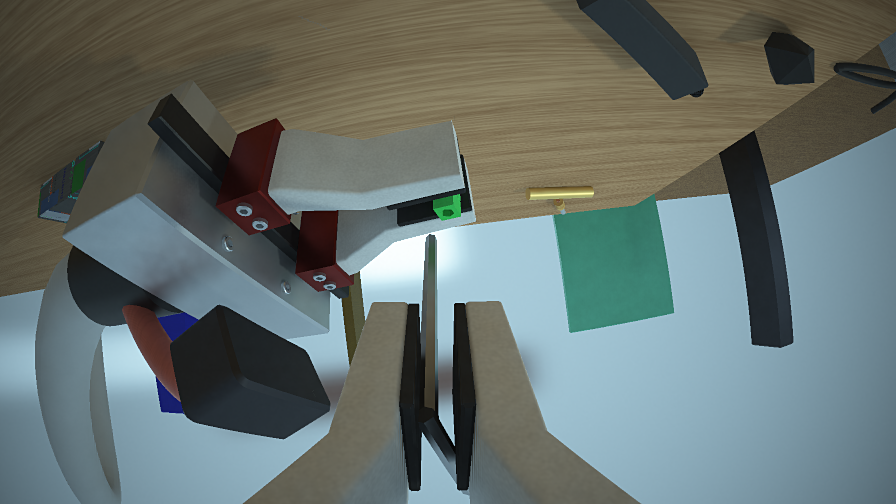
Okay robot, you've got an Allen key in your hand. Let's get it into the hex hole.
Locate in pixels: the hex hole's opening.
(447, 212)
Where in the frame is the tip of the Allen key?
(431, 238)
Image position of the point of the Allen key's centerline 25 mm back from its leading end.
(430, 280)
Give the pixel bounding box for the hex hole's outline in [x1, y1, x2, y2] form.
[440, 209, 454, 216]
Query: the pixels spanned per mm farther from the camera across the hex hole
1.9
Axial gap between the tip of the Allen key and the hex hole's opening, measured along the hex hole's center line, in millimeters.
4.2 mm
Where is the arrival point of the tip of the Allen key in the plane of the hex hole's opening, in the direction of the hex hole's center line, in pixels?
(431, 227)
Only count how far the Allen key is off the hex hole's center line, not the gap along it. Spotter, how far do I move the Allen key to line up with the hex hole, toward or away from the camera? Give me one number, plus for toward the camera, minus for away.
+7.9 mm
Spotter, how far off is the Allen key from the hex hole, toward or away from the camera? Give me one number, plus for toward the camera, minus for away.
-7.9 mm
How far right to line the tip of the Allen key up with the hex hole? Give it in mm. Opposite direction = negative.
5.0
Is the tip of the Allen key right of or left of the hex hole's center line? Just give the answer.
Left
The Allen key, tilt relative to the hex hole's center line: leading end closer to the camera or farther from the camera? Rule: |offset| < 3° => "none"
Farther
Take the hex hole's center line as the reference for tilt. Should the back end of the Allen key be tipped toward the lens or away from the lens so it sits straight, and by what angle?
Away from the lens, 35°
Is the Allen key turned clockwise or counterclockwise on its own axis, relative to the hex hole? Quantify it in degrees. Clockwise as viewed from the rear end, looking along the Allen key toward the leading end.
Can't tell exactly from this view: probably between 28° clockwise and 7° counterclockwise. I'd look again from closer, or from another side.
